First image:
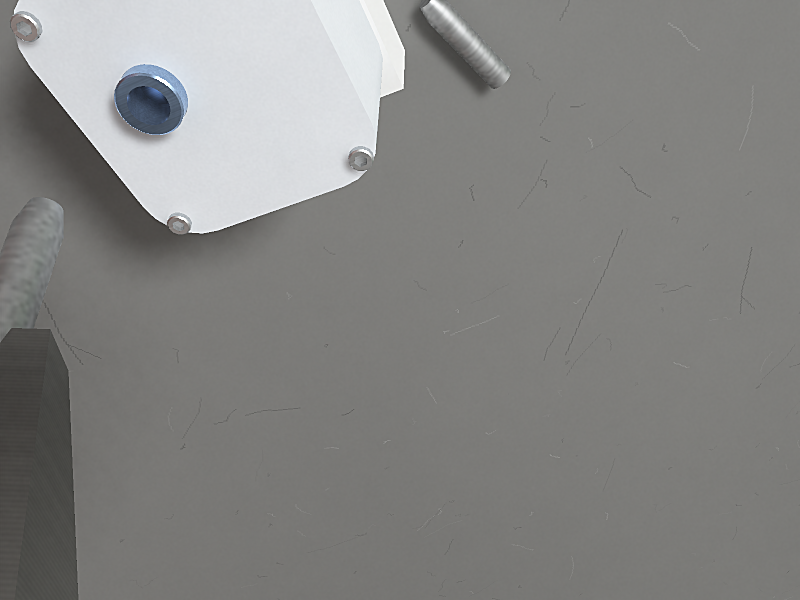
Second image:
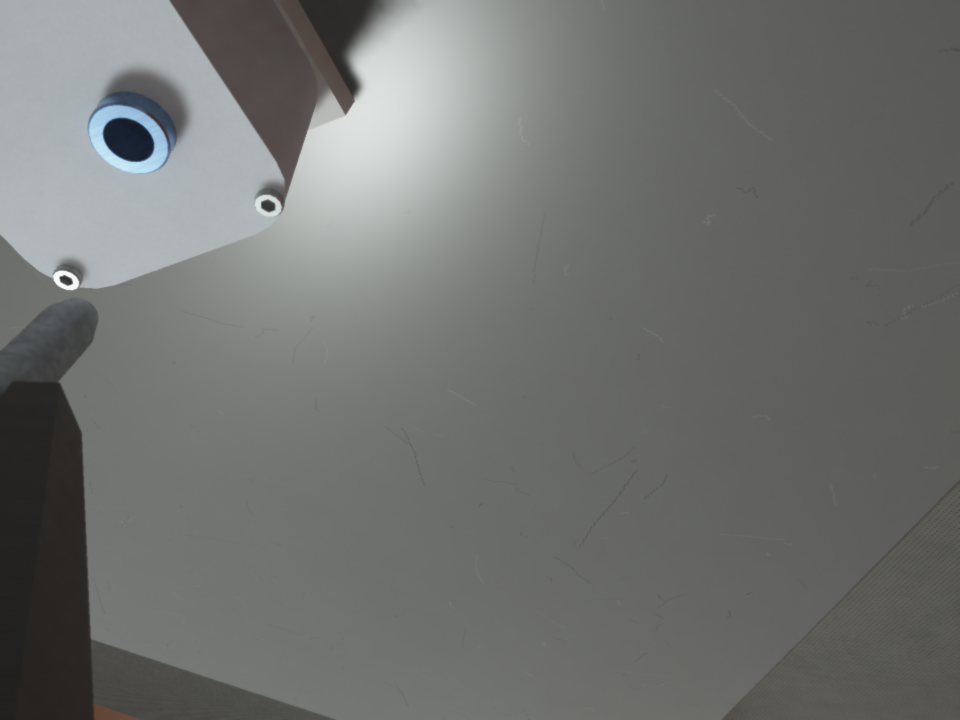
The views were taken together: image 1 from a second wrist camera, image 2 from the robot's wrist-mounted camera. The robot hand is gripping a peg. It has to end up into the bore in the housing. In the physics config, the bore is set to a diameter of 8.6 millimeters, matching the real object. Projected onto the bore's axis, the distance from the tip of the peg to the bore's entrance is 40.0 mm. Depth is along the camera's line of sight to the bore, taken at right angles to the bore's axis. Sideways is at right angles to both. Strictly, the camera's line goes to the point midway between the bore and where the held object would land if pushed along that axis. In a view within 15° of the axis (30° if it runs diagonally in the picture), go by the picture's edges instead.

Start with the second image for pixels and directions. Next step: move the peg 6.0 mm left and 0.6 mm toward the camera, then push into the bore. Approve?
No. Tilt the peg's back end 9 degrees right and 14 degrees away from the camera, pivoting on its tip. Then make that move, and push it straight in.
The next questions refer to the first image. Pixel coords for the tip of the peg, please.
[46, 207]
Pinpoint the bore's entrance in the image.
[148, 105]
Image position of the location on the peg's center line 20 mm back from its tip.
[6, 318]
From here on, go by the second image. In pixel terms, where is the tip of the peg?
[79, 314]
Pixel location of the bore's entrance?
[128, 140]
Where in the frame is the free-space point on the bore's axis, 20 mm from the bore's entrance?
[88, 207]
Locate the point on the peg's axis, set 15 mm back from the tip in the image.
[31, 364]
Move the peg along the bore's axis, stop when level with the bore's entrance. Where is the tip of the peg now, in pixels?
[160, 161]
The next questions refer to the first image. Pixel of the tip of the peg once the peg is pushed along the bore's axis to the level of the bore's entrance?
[121, 86]
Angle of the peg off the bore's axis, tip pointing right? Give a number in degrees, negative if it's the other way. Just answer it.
-9
